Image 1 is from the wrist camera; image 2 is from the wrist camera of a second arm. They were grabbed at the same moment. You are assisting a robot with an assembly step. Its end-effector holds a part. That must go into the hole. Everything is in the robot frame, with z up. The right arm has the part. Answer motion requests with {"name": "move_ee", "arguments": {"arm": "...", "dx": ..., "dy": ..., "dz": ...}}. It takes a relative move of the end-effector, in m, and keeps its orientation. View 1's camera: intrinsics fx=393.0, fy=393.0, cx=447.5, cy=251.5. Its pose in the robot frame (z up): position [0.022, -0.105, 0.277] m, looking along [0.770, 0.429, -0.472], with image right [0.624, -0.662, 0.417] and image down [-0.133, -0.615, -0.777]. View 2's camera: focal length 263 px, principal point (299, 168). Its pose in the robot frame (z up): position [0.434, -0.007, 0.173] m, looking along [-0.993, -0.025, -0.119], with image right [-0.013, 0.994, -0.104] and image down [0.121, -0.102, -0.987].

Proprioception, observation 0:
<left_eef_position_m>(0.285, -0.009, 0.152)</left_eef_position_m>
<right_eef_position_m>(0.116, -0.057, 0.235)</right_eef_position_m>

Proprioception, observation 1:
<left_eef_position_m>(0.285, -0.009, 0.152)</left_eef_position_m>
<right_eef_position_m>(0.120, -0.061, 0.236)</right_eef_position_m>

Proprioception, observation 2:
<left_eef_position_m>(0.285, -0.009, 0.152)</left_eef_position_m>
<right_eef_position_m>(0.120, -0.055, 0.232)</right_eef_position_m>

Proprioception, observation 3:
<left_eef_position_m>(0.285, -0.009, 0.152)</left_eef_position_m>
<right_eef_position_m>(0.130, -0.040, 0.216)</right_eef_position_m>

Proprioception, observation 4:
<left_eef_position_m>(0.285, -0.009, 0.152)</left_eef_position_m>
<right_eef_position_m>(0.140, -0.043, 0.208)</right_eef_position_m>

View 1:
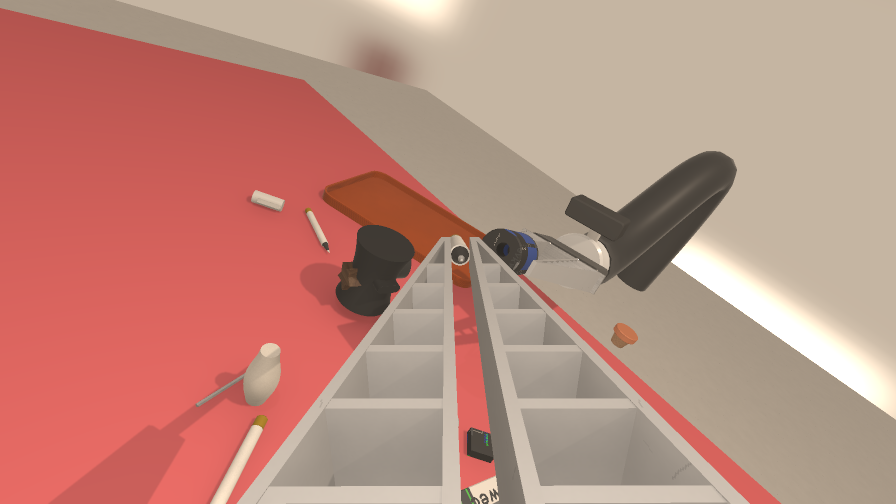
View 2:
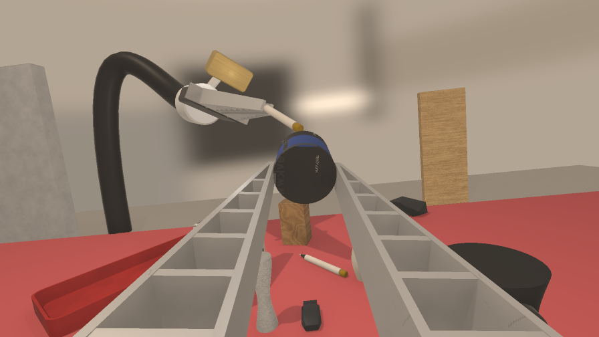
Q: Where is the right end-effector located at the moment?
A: (0.140, -0.043, 0.208)
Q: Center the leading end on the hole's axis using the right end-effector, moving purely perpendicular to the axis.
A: {"name": "move_ee", "arguments": {"arm": "right", "dx": 0.000, "dy": -0.001, "dz": -0.001}}
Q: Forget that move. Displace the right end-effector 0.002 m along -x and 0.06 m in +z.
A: {"name": "move_ee", "arguments": {"arm": "right", "dx": -0.002, "dy": 0.000, "dz": 0.060}}
